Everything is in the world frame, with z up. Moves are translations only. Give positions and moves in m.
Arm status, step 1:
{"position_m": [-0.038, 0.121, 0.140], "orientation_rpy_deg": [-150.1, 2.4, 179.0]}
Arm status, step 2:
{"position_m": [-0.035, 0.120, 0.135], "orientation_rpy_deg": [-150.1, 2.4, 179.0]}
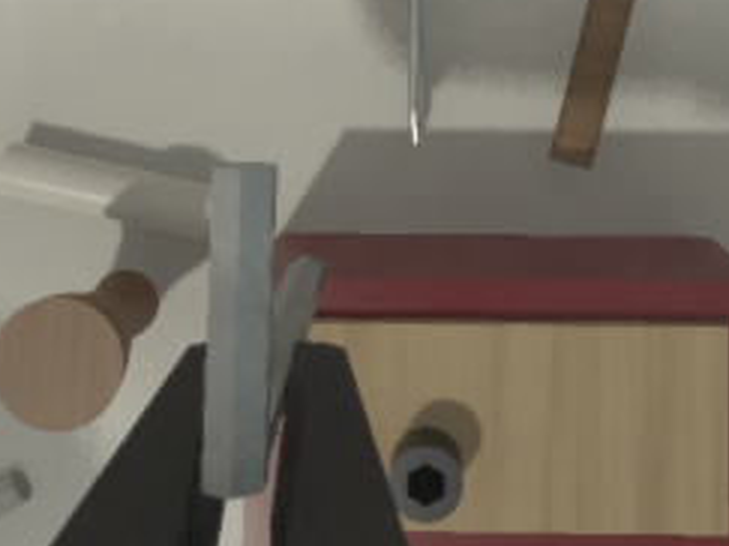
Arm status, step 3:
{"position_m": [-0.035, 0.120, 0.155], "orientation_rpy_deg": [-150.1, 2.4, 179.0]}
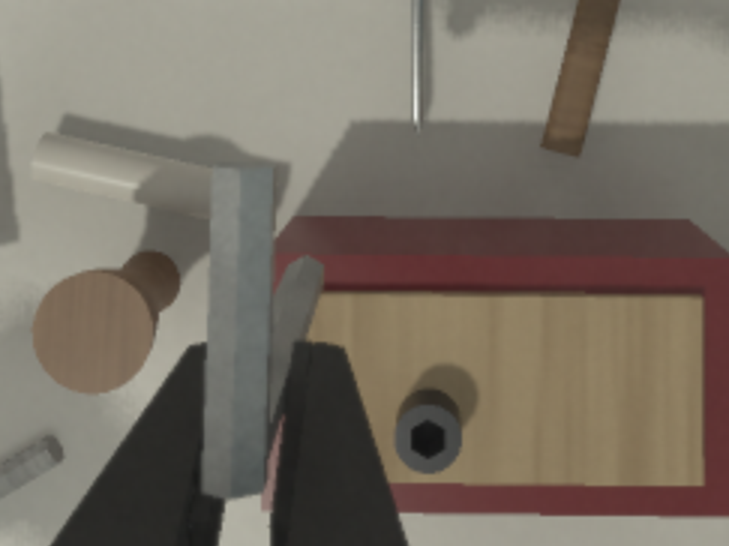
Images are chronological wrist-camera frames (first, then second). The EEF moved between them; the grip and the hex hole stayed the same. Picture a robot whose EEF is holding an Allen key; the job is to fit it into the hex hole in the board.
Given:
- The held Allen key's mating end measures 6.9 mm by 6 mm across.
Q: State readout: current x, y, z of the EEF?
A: [-0.035, 0.120, 0.155]
